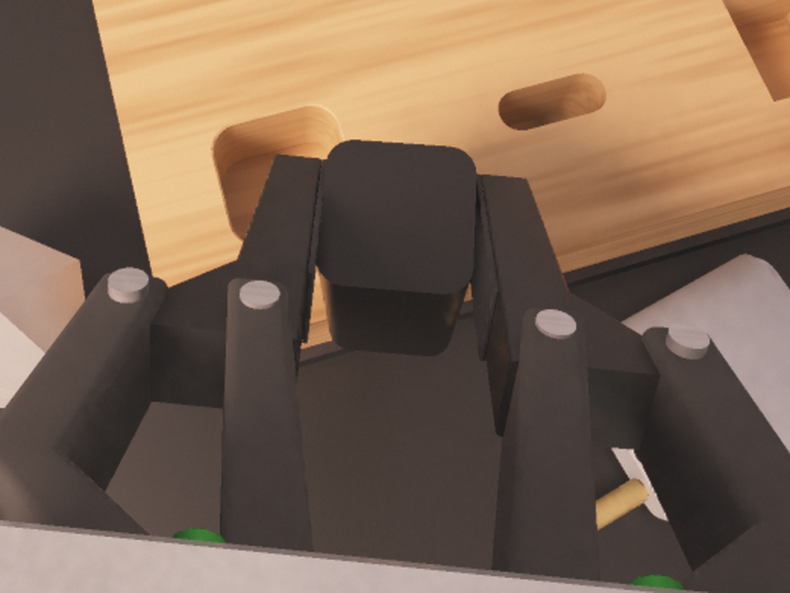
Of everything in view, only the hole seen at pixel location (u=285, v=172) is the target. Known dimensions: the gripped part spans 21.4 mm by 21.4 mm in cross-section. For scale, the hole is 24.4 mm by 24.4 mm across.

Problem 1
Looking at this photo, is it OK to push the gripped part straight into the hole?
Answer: Not yet. Swing the gripped part's rear end 3° right, pivoting on its leading end. Twist it 22° counterclockwise, as seen from its rear end. Move the gripped part 21 mm left and 21 mm to the far side. Then guide it straight in.

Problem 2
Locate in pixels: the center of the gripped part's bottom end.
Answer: [392, 292]

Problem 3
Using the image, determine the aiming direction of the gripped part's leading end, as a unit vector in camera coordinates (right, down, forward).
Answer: [0.04, 0.43, 0.90]

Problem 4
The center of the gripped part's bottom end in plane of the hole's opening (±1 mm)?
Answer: yes

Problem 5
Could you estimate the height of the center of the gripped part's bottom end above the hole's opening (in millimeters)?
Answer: 1

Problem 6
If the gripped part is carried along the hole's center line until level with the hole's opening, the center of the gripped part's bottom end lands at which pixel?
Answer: [392, 293]

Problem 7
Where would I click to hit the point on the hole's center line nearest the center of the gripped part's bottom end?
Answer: [285, 170]
